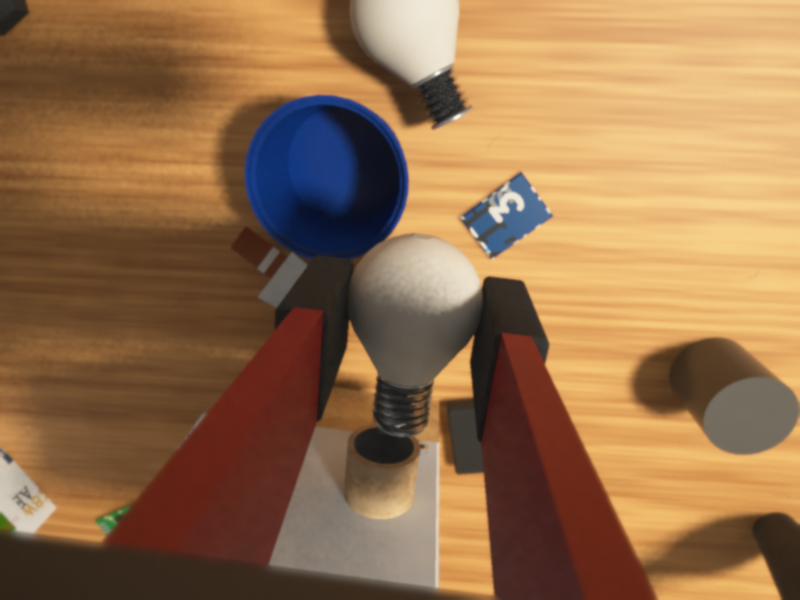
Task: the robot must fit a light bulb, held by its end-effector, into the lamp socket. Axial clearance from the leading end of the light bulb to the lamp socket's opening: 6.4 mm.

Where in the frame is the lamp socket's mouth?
(384, 444)

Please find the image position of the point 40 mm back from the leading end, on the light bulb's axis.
(419, 265)

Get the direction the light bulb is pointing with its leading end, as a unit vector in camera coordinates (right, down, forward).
[-0.10, 0.93, 0.36]

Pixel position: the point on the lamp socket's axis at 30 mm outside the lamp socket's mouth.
(396, 334)

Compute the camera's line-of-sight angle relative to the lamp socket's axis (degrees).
54°

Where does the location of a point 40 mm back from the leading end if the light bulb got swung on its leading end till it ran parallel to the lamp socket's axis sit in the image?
(419, 265)

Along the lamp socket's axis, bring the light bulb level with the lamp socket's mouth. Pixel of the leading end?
(397, 443)

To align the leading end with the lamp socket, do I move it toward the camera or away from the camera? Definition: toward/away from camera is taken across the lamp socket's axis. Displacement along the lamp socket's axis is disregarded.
Toward

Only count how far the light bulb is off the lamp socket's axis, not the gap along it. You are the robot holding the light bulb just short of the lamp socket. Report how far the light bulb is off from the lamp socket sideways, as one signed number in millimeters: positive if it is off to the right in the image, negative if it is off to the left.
+3.2 mm

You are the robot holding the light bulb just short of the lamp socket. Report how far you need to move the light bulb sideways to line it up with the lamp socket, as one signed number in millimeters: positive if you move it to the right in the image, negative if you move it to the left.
-3.2 mm
